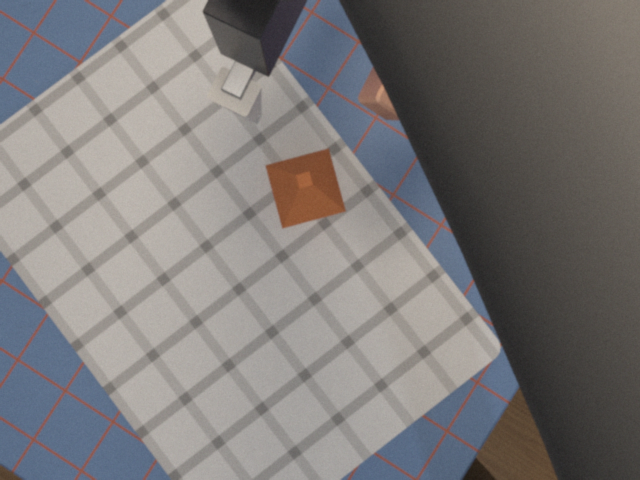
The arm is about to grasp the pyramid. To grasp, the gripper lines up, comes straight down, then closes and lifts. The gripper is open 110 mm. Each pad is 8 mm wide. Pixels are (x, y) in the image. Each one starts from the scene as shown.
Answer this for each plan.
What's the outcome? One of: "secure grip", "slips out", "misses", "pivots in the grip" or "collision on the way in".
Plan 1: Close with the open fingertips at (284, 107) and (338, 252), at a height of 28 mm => secure grip
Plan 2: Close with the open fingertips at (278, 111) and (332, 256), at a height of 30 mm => secure grip
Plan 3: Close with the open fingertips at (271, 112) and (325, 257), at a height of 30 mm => secure grip
